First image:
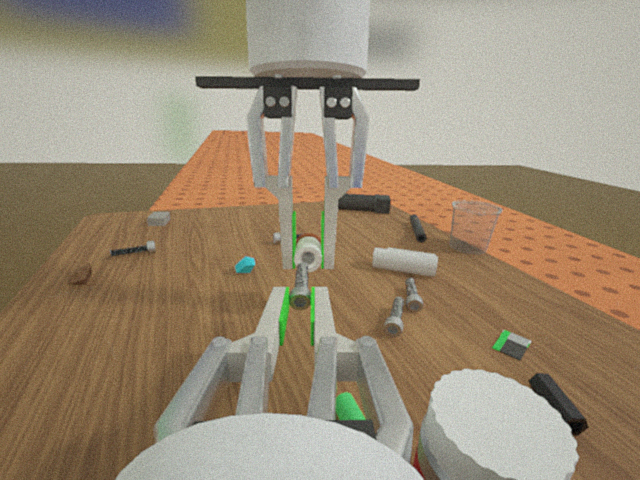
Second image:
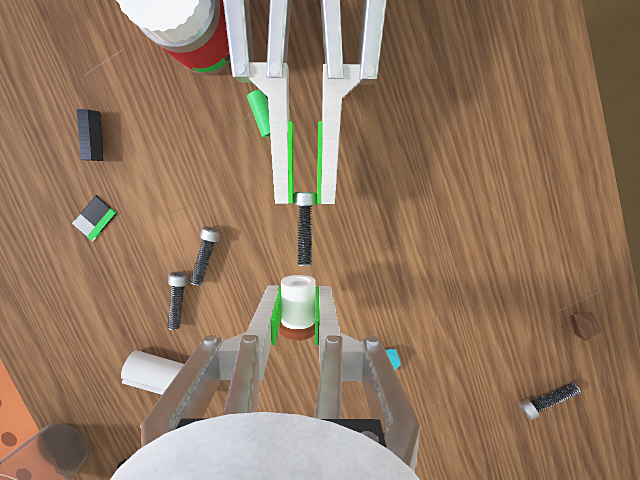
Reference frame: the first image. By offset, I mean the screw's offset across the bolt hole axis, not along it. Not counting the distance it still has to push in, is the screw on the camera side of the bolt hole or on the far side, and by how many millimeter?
On the far side, 2.5 mm.

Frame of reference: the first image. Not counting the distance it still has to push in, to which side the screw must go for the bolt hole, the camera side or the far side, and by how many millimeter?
To the camera side, 2.5 mm.

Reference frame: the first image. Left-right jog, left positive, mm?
-3.0 mm

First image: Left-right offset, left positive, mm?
3.0 mm

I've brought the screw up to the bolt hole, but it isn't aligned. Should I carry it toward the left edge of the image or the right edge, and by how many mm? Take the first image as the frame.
The right edge, 3.0 mm

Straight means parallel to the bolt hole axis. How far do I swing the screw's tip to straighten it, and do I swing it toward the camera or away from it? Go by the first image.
9°, away from the camera

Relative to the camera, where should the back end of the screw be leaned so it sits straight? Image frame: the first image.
Toward the camera
